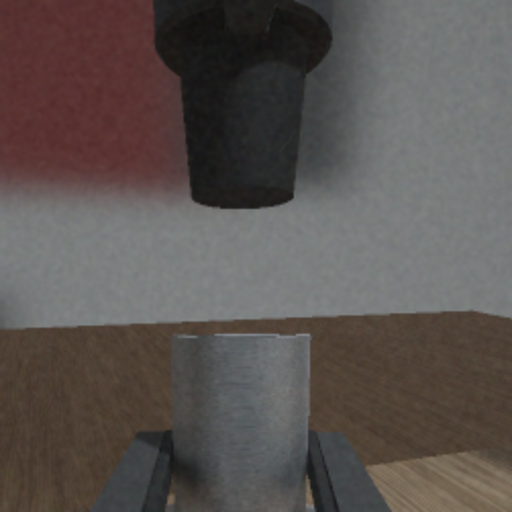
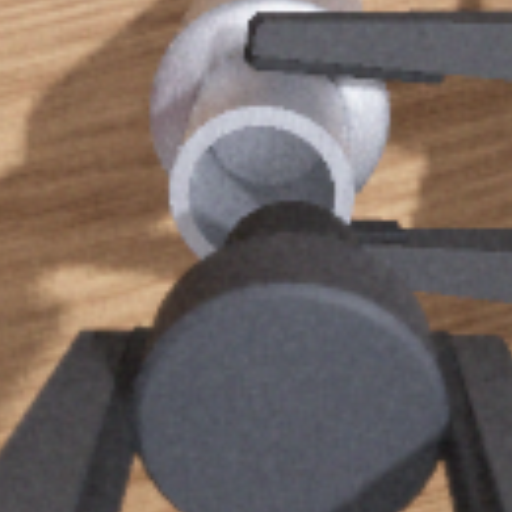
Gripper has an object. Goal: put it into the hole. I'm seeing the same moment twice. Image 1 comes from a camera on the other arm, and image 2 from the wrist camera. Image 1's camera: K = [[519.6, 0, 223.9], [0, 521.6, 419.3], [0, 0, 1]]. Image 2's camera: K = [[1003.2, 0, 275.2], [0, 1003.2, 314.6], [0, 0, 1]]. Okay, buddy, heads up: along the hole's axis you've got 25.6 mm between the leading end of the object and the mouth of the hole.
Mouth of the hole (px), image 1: (240, 335)
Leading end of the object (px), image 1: (242, 198)
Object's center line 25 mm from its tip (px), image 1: (242, 50)
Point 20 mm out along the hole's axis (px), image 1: (240, 233)
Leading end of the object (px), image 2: (291, 269)
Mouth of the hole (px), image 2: (261, 197)
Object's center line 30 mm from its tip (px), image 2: (289, 387)
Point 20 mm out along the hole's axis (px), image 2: (256, 248)
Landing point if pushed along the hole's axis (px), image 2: (292, 200)
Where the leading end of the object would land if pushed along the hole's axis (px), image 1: (241, 335)
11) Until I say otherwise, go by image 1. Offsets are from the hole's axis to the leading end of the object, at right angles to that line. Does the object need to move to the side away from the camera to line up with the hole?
Yes
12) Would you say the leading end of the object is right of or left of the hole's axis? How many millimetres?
Right, 0.3 mm
